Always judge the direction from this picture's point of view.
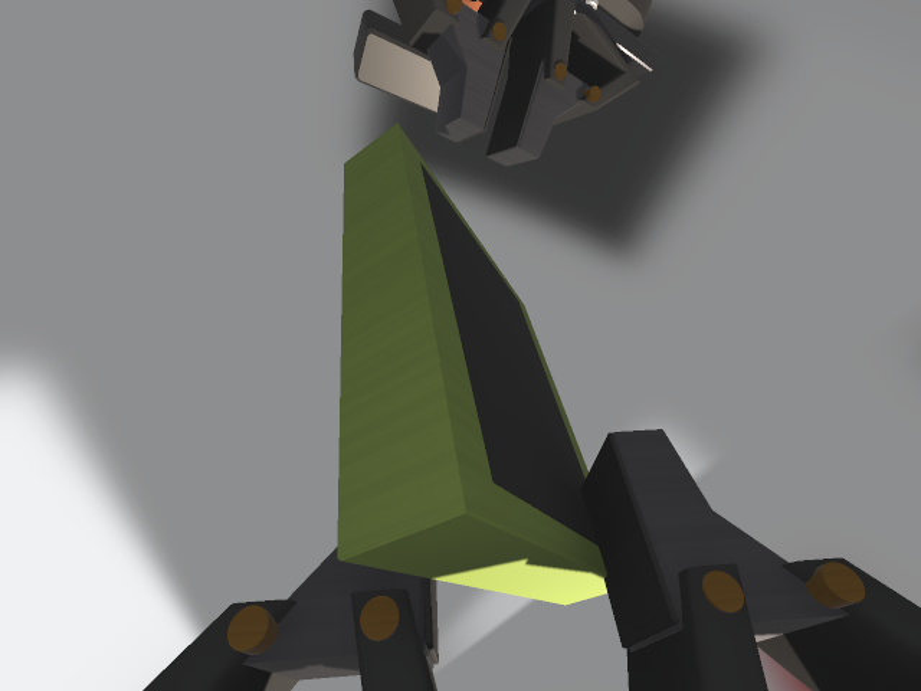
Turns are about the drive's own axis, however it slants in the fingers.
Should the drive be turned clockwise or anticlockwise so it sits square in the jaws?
clockwise

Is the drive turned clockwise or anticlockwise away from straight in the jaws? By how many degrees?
31.0 degrees anticlockwise
